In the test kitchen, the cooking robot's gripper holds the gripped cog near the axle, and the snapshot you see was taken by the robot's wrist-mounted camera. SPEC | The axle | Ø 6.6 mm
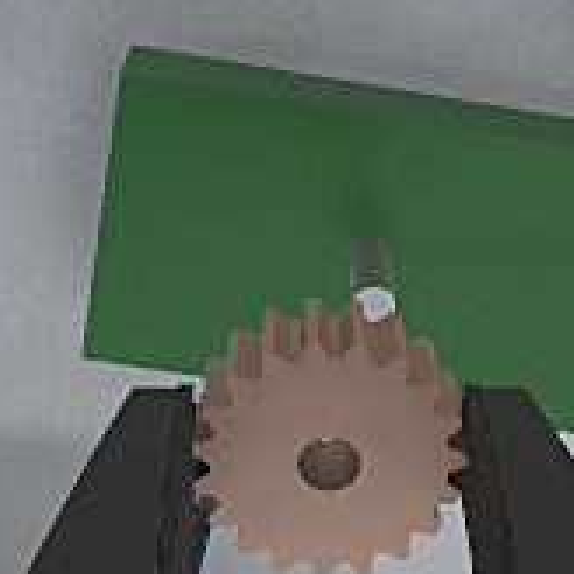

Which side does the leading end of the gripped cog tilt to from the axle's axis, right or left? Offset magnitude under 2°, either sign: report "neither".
neither

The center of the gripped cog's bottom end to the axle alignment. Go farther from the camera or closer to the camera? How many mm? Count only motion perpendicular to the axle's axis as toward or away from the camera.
farther, 6.7 mm
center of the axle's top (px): (374, 306)
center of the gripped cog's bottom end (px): (327, 413)
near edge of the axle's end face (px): (372, 287)
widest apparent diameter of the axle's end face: 43 px
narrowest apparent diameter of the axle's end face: 38 px
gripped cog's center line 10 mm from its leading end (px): (329, 459)
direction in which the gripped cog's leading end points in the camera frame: [0.00, -0.35, 0.94]
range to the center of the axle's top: 20.8 cm
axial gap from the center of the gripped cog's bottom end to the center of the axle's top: 39.5 mm
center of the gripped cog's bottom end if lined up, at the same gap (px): (391, 454)
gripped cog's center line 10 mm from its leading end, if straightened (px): (329, 459)
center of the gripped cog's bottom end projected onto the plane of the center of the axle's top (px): (321, 270)
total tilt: 0.0°
